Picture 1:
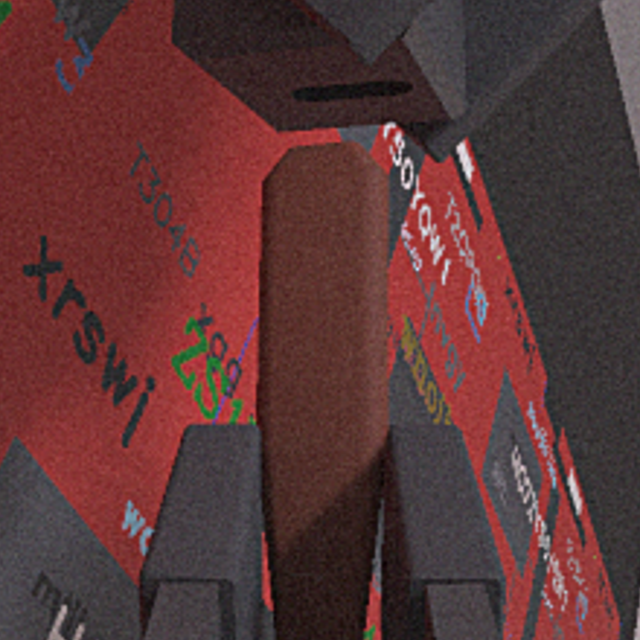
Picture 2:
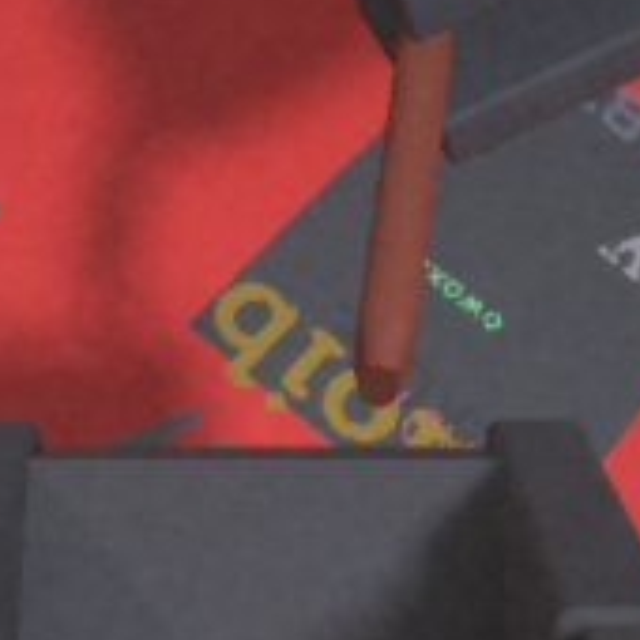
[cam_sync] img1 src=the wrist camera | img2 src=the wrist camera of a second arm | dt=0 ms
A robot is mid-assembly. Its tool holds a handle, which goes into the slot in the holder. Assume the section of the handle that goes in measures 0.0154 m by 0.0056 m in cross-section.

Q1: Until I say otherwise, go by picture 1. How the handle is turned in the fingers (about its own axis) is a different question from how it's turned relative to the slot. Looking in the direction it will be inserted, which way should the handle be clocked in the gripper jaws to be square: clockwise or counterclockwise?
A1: Clockwise

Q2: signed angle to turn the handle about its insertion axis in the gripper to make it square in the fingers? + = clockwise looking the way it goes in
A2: +14.9°

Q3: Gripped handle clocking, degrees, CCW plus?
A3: +14.9°

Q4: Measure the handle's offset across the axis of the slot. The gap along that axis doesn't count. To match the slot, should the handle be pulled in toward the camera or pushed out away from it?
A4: Pushed out

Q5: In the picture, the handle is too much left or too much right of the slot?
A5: Too much left

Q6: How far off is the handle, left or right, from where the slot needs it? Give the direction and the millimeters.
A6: 3.4 mm left

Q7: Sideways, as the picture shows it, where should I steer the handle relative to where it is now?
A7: Further right

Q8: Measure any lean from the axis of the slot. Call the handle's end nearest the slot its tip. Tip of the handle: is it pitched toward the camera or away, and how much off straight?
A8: Away, 9.0°
